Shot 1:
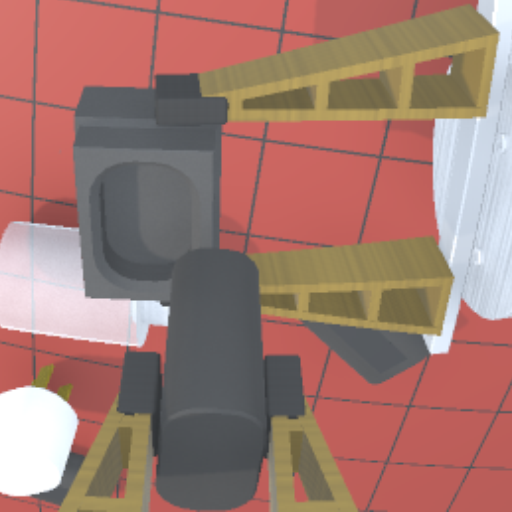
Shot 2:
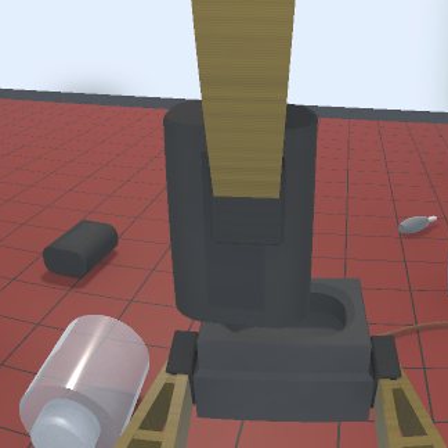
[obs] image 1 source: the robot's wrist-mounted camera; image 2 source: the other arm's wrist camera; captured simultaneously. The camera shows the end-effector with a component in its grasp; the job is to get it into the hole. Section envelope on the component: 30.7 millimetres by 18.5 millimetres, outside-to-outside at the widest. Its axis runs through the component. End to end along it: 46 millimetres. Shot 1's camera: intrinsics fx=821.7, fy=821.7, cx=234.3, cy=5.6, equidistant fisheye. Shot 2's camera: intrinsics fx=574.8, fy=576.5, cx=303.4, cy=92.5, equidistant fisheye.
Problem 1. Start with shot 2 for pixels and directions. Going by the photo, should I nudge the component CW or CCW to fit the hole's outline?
Nudge it 4° CCW.

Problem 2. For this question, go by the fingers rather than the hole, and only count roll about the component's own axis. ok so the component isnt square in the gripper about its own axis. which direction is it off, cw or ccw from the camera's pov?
cw

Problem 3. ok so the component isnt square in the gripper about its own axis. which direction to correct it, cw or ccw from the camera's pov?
ccw

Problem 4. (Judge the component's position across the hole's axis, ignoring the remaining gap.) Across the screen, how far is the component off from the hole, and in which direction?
10.3 mm to the left

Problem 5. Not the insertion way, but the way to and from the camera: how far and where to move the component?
15.0 mm farther from the camera

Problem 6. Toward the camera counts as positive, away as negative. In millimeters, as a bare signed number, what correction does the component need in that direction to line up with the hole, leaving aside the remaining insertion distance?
-15.0
